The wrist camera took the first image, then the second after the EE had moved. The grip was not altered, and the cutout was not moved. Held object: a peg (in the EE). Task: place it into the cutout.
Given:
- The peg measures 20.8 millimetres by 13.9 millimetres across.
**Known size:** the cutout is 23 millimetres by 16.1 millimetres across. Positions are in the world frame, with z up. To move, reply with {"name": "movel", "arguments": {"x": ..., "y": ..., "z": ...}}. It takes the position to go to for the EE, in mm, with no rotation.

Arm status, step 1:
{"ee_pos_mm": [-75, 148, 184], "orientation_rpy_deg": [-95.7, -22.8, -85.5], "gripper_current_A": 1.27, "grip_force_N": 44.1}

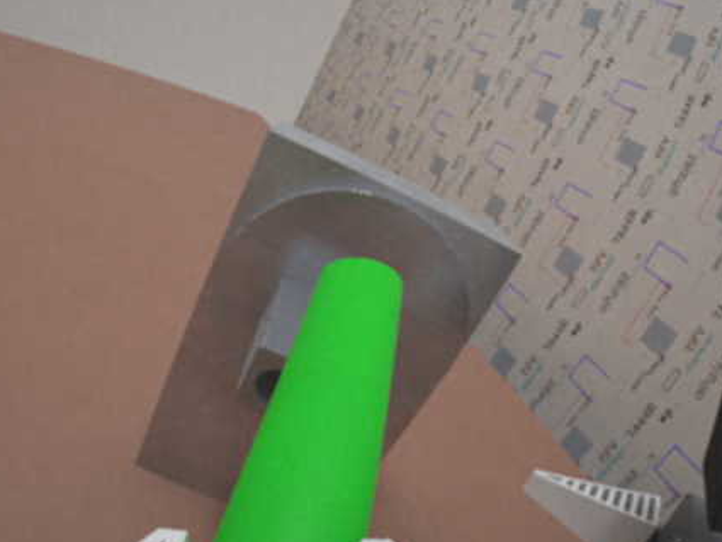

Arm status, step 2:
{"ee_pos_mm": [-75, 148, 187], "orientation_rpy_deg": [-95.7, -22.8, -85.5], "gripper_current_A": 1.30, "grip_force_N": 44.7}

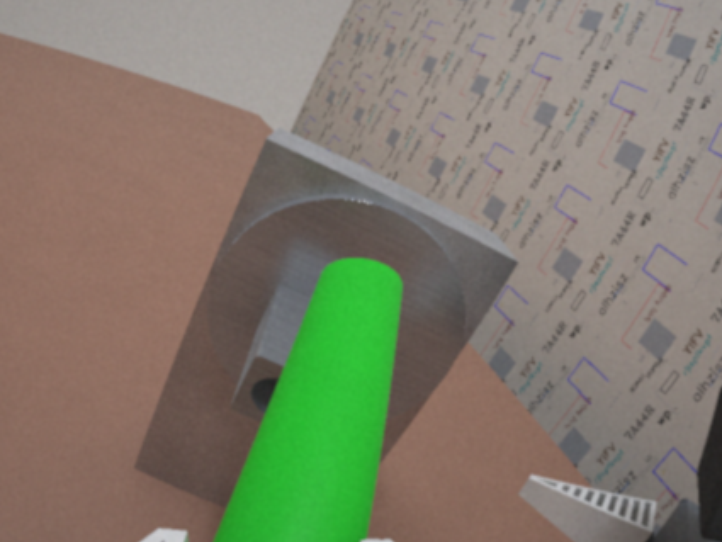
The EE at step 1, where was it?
[-75, 148, 184]
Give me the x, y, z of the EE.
[-75, 148, 187]
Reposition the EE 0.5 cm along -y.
{"name": "movel", "arguments": {"x": -75, "y": 143, "z": 187}}
